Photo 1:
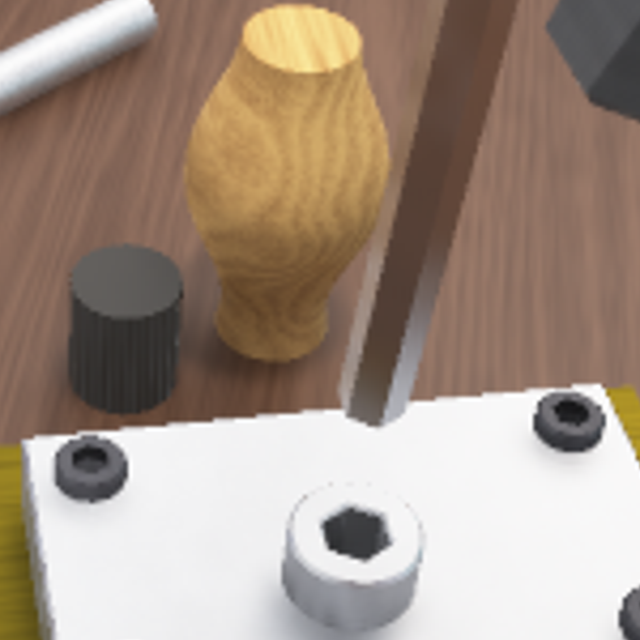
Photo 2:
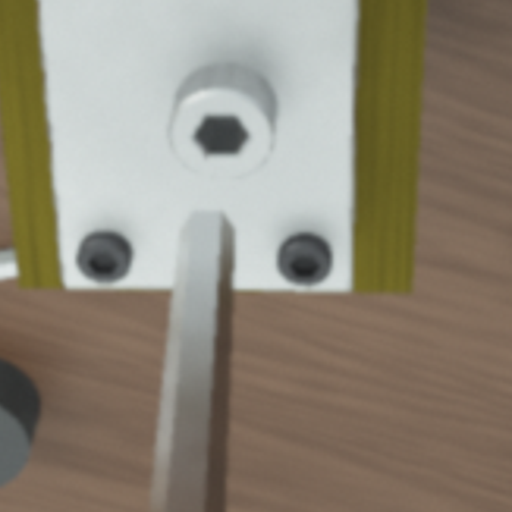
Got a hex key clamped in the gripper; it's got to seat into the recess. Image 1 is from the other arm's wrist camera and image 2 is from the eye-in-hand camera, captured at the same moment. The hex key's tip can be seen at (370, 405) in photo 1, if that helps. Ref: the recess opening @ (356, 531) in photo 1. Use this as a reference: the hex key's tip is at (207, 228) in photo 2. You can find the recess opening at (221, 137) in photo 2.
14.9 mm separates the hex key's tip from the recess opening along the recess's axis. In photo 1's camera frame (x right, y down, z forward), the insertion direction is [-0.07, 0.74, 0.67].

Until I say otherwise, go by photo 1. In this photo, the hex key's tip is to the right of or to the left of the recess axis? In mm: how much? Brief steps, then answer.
Tip at (370, 405), recess at (356, 531)
Gap along the axis ≈ 14.9 mm
Pushed straight in, it lands at (350, 531)
Its miss has a component of 6.3 px to the left
Scale that way ≈ 12.07 px/mm
Offset = 6.3 / 12.07 = 0.5 mm
Answer: left, 0.5 mm
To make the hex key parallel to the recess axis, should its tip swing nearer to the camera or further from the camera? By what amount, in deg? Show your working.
Tip at (370, 405)
30 mm back along its center line: (446, 104)
If it were straight, that would be at (422, 90)
The difference has a component of 9.6 px nearer to the camera
At about 8.65 px/mm, that's 9.6 / 8.65 = 1.1 mm
Its rear end leans asin(1.1 / 30) = 2° that way, so its tip points further from the camera
Answer: nearer, 2°
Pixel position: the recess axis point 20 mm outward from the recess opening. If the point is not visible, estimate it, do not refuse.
(385, 357)
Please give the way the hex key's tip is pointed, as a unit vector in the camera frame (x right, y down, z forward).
[-0.12, 0.71, 0.70]
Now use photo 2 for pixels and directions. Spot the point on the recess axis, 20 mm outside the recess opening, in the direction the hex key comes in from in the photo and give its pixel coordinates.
(202, 258)
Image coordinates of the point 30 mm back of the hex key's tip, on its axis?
(190, 463)
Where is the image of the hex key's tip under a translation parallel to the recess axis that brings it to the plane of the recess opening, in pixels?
(221, 141)
